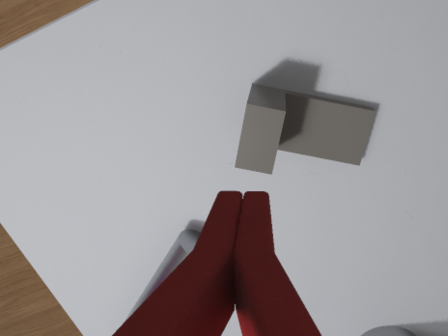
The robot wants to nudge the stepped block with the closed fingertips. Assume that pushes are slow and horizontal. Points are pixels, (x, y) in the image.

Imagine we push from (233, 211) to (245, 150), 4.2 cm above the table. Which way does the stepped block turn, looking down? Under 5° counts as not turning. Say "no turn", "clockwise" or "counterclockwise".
clockwise
